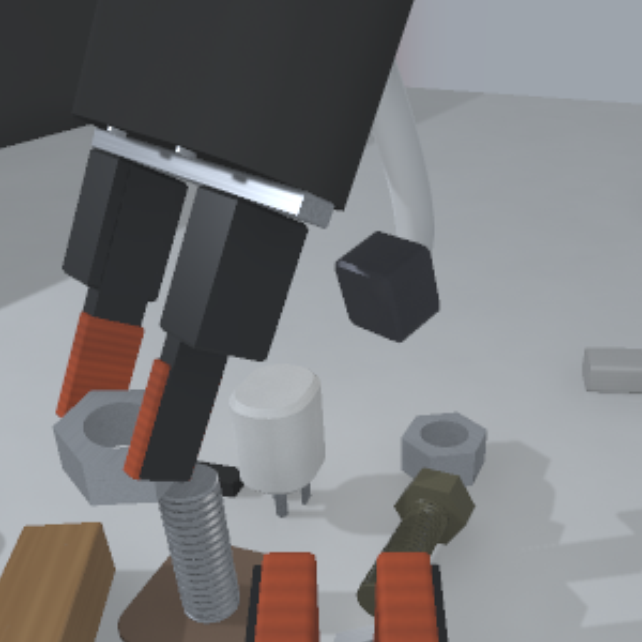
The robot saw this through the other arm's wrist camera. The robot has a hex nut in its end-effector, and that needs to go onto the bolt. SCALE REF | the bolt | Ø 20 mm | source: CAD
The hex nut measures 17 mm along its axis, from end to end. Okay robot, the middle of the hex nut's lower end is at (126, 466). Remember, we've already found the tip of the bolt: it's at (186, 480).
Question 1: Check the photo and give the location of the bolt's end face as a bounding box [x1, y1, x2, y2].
[156, 463, 216, 498]

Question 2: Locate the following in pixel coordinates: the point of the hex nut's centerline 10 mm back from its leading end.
(122, 442)

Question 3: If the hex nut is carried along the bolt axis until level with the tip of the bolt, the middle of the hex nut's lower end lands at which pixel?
(129, 476)

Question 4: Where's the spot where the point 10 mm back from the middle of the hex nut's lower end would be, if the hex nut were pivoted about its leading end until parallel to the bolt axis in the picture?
(119, 439)

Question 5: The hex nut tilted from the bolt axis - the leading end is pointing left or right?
left

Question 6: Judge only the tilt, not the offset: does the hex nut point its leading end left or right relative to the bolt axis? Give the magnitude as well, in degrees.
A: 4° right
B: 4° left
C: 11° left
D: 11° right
B

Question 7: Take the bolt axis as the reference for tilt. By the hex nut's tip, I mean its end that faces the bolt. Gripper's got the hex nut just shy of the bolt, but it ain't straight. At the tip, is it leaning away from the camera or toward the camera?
Away

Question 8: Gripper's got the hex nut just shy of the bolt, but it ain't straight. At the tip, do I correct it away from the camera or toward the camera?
Toward

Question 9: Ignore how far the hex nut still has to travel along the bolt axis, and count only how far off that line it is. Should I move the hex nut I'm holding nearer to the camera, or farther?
I should move it nearer.

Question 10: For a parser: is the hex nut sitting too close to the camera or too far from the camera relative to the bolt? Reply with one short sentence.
It is too far from the camera.

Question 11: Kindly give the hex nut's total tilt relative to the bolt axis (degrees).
11
